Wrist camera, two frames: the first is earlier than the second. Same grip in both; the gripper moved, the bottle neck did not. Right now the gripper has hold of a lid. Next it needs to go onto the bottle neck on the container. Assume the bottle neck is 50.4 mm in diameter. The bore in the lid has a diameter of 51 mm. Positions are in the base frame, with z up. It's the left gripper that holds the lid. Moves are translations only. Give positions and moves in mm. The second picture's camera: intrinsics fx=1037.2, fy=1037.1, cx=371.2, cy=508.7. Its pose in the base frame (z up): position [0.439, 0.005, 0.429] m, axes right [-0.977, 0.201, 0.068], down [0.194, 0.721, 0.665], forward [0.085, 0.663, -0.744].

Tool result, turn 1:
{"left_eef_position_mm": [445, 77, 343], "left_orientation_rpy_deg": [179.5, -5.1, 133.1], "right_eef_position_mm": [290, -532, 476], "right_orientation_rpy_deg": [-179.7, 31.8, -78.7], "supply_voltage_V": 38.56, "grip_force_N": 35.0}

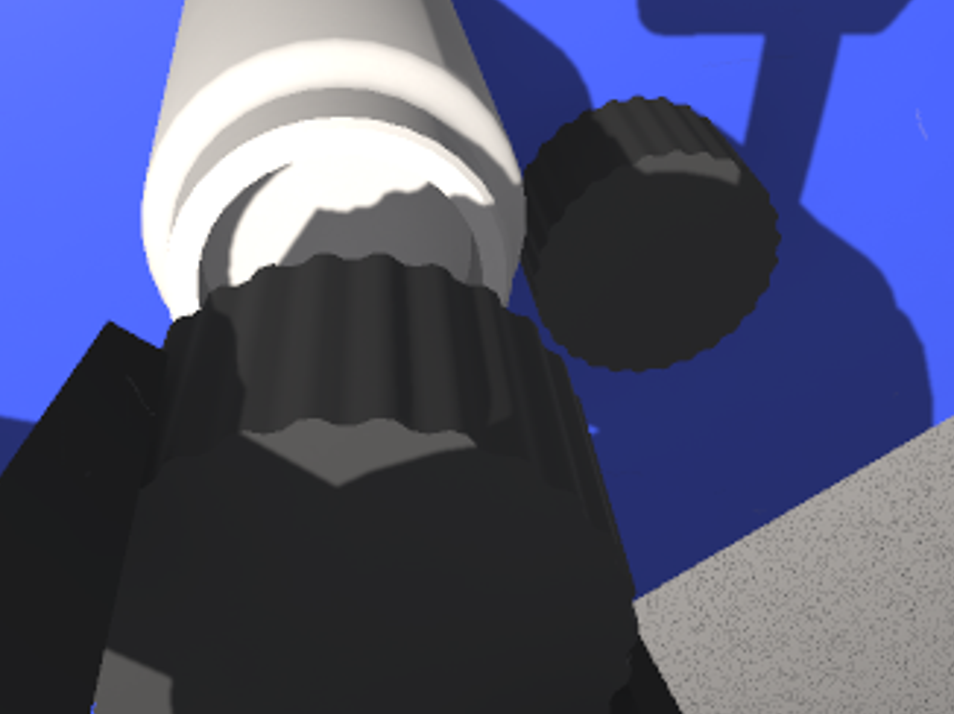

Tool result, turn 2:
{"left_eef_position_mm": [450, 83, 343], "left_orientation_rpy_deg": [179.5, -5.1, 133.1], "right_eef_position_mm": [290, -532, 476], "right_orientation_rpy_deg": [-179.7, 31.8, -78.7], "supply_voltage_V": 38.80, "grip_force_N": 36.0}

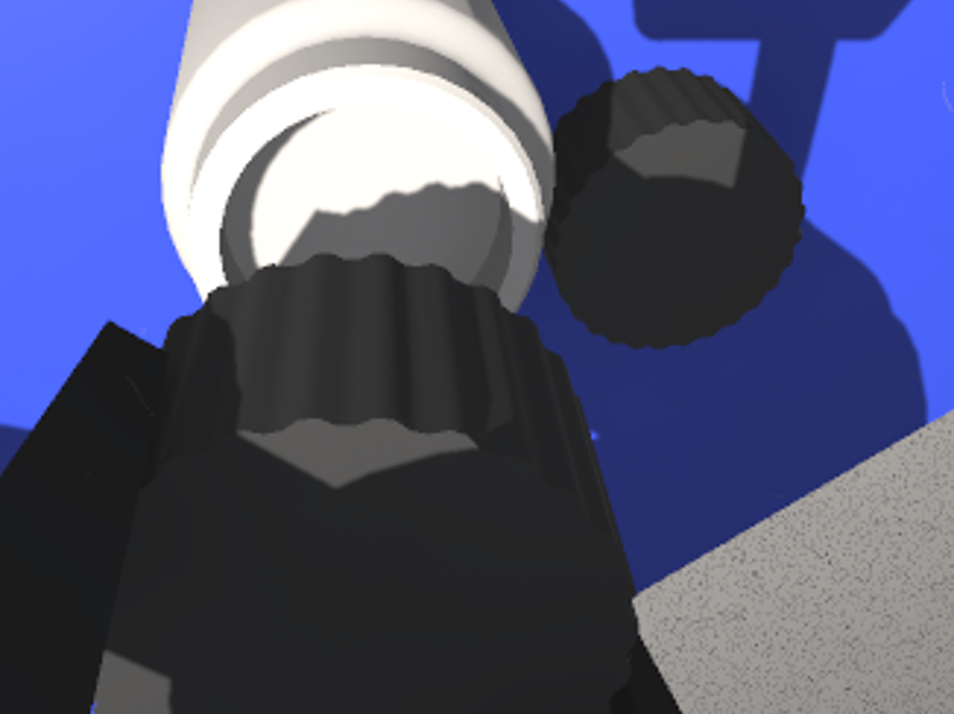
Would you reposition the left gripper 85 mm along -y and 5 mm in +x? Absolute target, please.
[455, -2, 343]

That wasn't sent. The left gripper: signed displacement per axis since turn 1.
[5, 6, 0]

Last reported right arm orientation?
[-179.7, 31.8, -78.7]
